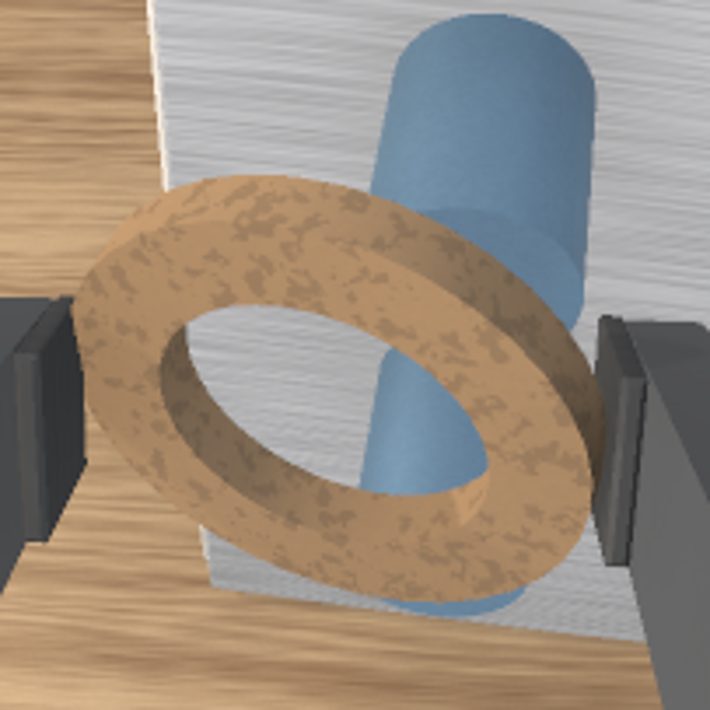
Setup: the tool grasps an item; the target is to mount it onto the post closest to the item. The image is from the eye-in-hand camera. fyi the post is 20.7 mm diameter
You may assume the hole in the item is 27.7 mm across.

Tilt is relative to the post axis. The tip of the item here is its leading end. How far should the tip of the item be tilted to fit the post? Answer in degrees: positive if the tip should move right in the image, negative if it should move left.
-12°
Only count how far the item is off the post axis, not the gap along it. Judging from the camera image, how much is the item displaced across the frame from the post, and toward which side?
9 mm toward the left
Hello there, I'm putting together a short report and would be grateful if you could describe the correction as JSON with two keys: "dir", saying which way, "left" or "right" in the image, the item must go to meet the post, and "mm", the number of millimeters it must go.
{"dir": "right", "mm": 9}
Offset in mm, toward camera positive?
4 mm
